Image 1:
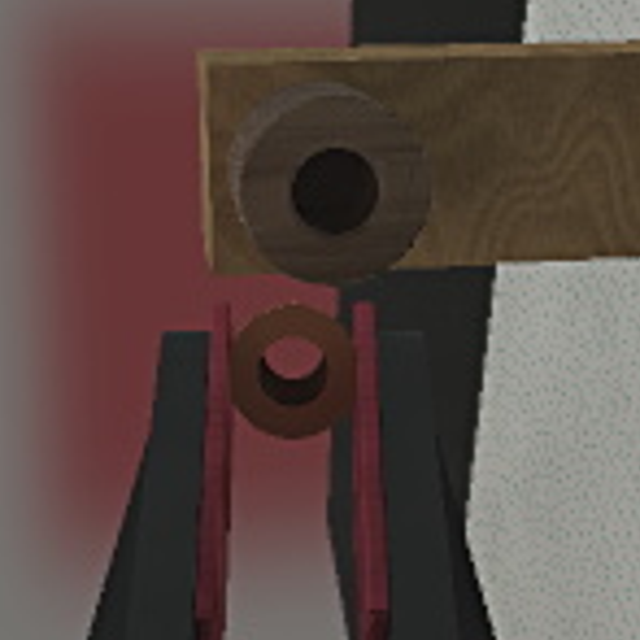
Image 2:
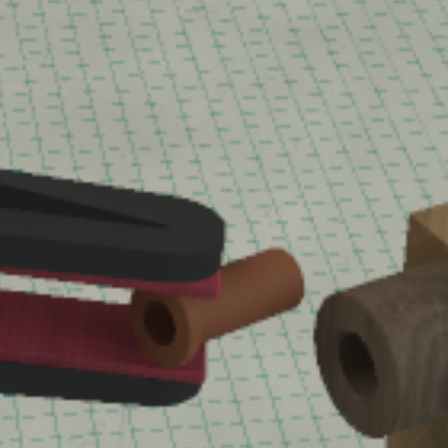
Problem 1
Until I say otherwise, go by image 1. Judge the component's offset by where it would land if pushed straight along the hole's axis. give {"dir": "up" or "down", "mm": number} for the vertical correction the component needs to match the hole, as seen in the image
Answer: {"dir": "up", "mm": 17}
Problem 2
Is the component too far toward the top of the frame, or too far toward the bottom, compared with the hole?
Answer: Too far toward the bottom
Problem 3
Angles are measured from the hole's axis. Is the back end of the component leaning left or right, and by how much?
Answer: Left, 6°
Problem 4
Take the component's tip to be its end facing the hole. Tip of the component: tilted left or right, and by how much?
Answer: Right by 6°
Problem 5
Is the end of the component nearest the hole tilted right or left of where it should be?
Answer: right
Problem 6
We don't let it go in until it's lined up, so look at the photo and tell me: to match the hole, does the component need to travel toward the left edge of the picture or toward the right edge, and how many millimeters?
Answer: Toward the right edge, 5 mm
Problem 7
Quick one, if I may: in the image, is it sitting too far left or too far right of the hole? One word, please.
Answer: left
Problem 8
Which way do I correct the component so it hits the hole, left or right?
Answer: right
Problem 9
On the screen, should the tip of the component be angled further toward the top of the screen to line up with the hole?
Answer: Yes
